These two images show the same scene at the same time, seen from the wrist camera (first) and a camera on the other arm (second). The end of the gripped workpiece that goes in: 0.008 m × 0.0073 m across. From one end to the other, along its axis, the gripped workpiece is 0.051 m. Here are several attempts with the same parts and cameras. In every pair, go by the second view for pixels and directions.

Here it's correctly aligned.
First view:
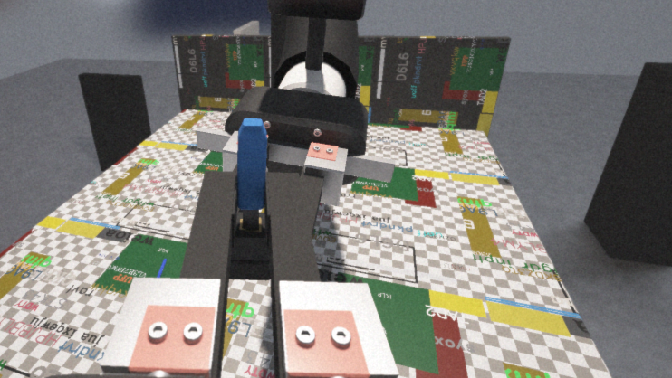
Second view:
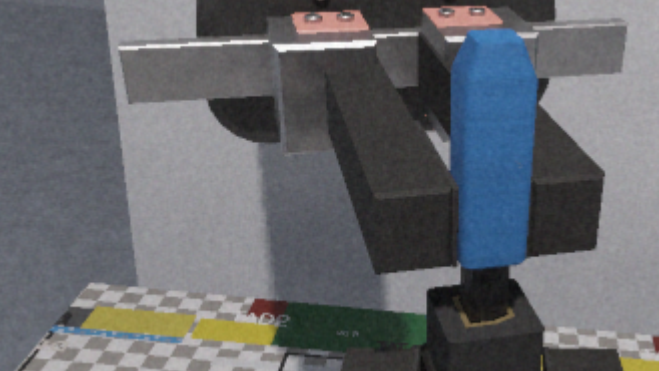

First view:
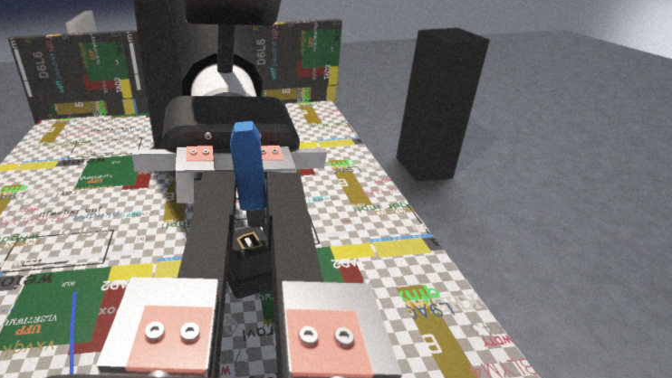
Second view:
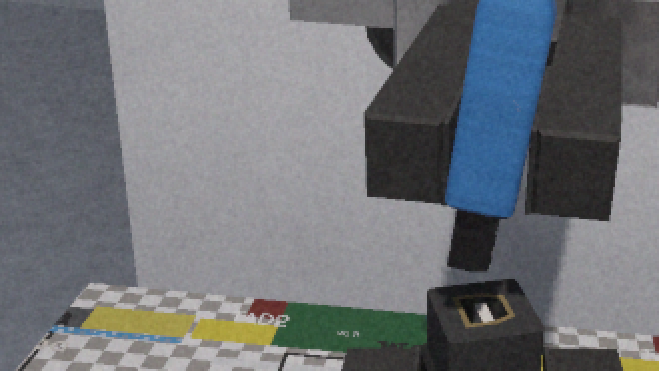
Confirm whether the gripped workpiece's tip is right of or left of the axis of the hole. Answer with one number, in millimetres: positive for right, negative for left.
-3
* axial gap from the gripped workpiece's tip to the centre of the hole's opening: 11 mm

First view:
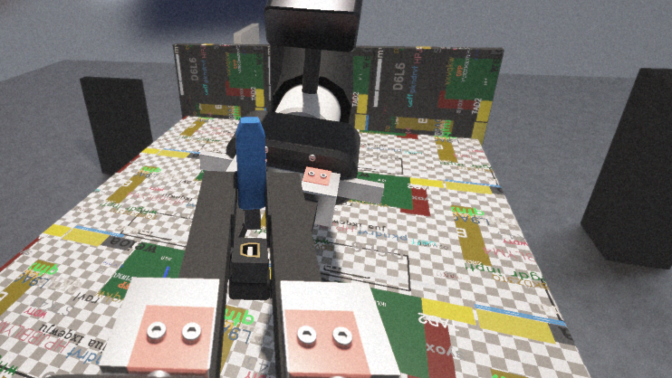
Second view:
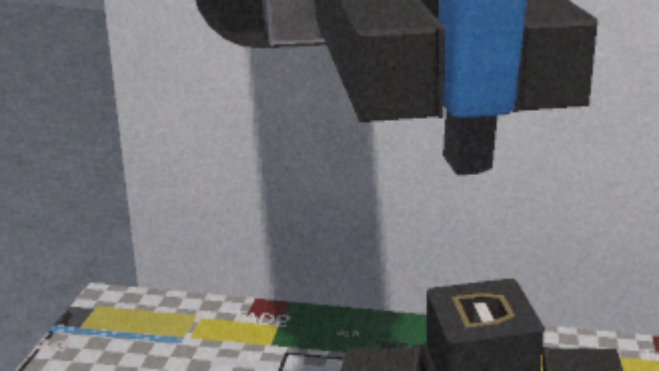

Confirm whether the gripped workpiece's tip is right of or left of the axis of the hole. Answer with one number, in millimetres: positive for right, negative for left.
-4
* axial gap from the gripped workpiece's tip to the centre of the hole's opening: 24 mm

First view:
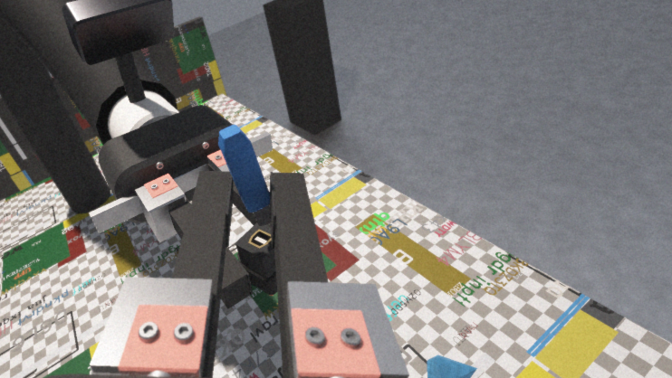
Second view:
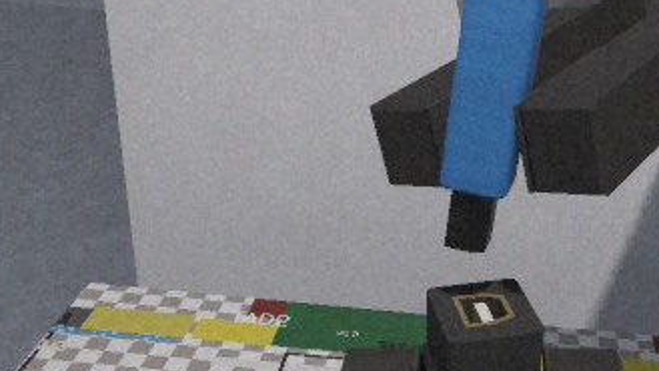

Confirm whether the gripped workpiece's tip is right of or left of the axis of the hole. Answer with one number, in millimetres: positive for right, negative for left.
-3
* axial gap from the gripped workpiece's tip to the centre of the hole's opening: 12 mm

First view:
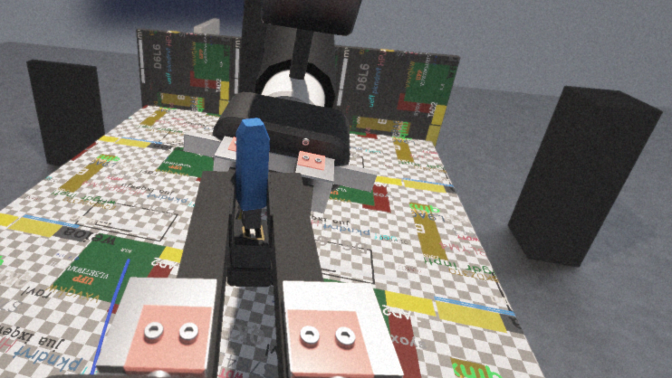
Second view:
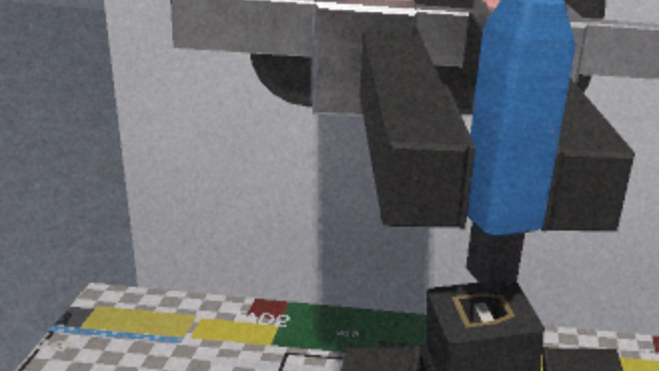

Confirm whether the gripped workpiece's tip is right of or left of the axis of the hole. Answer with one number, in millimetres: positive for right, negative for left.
1
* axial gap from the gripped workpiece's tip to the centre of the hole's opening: 6 mm
